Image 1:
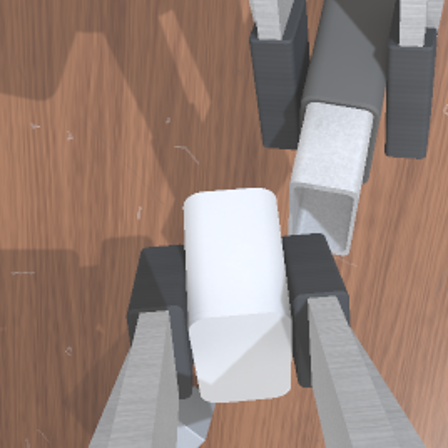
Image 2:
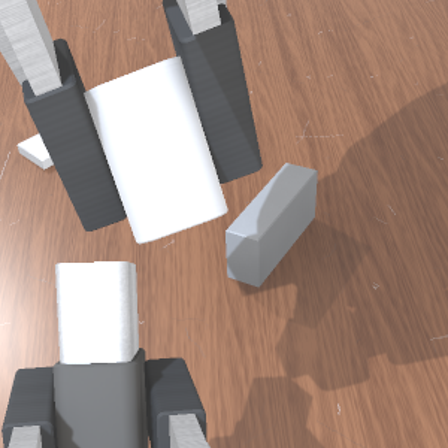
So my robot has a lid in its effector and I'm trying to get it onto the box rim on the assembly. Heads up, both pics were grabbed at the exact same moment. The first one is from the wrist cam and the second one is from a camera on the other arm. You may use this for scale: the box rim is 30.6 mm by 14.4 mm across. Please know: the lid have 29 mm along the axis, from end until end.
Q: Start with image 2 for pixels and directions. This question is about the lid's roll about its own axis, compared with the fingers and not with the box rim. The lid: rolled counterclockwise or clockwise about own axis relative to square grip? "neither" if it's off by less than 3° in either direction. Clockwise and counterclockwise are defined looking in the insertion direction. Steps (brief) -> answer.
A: Across its leading end, its midline runs from (138, 236) to (222, 206)
Square in the fingers, that would run from (138, 236) to (222, 206)
So it's rolled about 0°
Answer: neither
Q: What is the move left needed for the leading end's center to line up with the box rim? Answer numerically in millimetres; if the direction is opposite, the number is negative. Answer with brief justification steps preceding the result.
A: Leading end at (179, 221), box rim at (98, 264)
Gap along the axis ≈ 8.5 mm
Pushed straight on, it lands at (181, 261)
Its miss has a component of 82.3 px right
Scale that way ≈ 4.62 px/mm
Offset = 82.3 / 4.62 = 17.8 mm
Answer: +17.8
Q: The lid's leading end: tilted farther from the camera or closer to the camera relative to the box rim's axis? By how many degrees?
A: 10° farther
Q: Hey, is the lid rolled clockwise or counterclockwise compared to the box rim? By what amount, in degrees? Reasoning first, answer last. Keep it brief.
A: Across its leading end, its midline runs from (138, 236) to (222, 206)
Matched to the box rim, that would run from (138, 236) to (222, 206)
So it's rolled about 0°
Answer: 0°
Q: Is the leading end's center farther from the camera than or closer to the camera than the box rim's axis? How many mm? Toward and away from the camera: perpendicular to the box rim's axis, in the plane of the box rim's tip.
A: 1.1 mm closer
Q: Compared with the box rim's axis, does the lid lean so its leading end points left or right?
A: right
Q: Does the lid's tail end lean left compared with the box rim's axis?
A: yes
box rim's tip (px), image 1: (321, 221)
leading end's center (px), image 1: (233, 241)
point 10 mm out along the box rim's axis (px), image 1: (312, 262)
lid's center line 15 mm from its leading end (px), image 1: (238, 299)
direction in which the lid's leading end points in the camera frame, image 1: [-0.10, -0.81, 0.57]
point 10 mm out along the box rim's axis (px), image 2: (96, 217)
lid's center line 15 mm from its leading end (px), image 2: (156, 151)
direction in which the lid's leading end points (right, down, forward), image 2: [0.33, 0.90, 0.29]
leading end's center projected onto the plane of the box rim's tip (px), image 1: (241, 207)
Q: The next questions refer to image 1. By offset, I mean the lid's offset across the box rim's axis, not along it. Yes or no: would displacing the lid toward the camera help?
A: Yes
